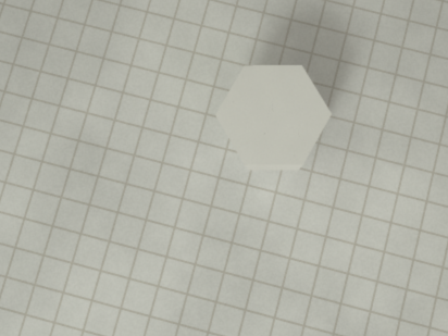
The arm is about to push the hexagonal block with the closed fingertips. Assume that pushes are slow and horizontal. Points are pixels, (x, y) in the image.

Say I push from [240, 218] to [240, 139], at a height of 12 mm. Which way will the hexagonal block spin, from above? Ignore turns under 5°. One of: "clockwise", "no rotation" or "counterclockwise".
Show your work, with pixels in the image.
In the image, it goes mostly up.
The center of mass is at [273, 121].
The push's line passes left of the center of mass.
Pushing up, left of the center of mass, turns it clockwise.
Answer: clockwise
